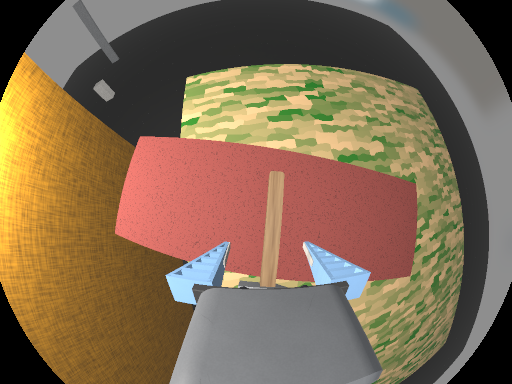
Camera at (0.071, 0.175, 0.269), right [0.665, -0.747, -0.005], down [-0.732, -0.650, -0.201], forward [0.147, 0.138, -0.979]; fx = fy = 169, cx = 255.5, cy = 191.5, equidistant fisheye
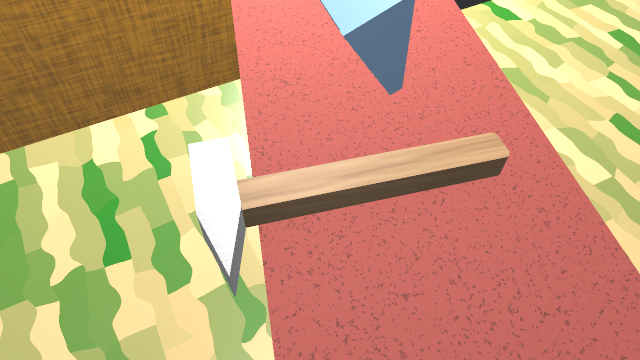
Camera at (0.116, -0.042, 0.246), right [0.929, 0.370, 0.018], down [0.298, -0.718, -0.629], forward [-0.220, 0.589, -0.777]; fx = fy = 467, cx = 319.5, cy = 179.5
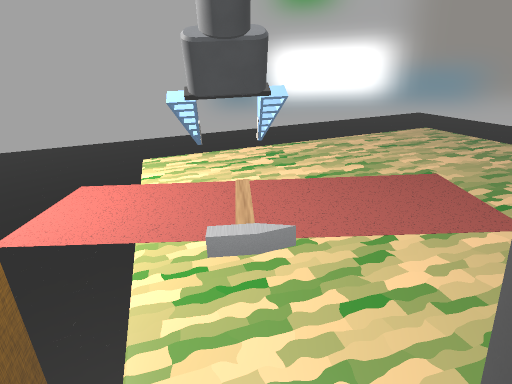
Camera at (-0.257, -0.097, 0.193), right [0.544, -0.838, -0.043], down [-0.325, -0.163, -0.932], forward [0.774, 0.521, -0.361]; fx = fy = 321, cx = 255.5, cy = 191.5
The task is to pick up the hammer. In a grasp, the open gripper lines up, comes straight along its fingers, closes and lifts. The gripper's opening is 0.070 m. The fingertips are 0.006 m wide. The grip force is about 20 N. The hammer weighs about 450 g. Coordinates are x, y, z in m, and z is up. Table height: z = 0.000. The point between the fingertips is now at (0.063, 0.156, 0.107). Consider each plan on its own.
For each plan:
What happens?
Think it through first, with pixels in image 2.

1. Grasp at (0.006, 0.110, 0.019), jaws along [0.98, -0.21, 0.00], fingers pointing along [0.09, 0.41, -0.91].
Open fingertips: (197, 158) and (284, 208)
Their height above the table: 0.019 m
Way in: a finger hits the hammer at (189, 156).
Answer: A finger hits the hammer on the way in.

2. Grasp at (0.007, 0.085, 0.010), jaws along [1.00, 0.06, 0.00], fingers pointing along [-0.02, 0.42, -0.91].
Open fingertips: (170, 205) and (275, 237)
Their height above the table: 0.010 m
Way in: clear.
The fingers overlap it by 0.019 m from their tips.
Width at the pads: 0.033 m
Once gripped, the pads press on it about 10° from head-on.
Weight: about 450 g
Center of mass: (236, 198)
The pads can hold that.
Answer: It's held firmly, and lifts cleanly.
